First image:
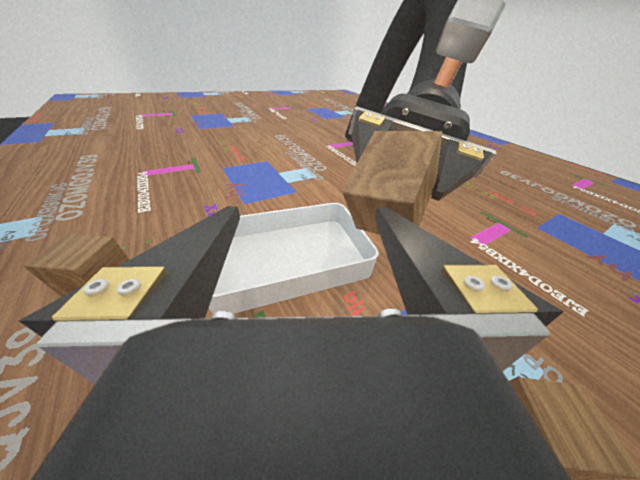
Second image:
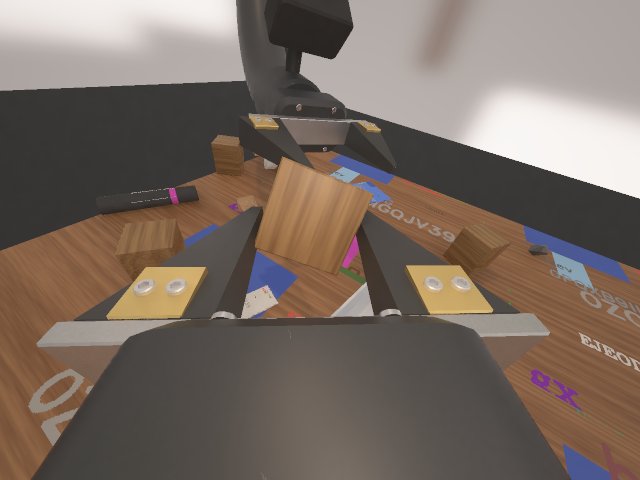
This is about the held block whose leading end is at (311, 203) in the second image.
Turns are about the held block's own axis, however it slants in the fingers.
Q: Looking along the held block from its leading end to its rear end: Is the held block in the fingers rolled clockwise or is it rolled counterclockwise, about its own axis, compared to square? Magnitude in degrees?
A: 20° counterclockwise
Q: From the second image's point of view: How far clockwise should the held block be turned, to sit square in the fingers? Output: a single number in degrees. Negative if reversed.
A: -20
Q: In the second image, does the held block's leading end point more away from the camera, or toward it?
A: away
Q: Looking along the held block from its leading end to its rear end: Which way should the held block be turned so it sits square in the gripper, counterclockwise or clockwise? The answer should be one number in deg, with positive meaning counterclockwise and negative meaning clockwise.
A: -20
